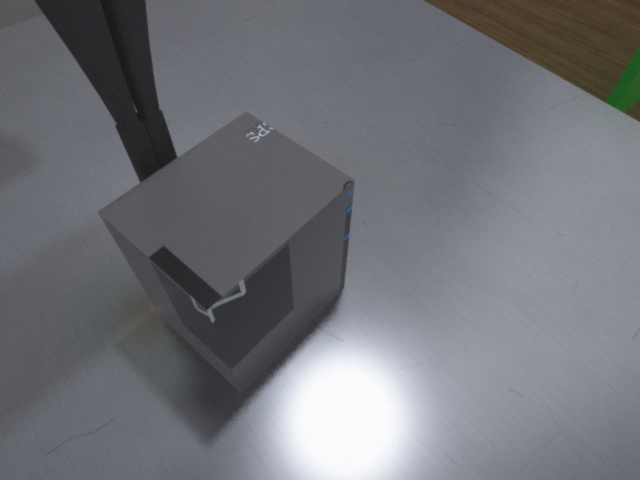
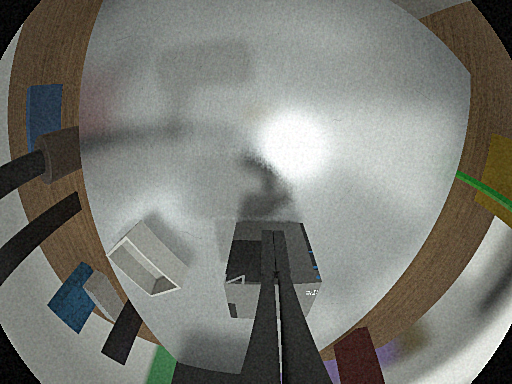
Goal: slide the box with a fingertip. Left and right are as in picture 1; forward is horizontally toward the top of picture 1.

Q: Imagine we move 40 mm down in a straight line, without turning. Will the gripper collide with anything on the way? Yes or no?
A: No
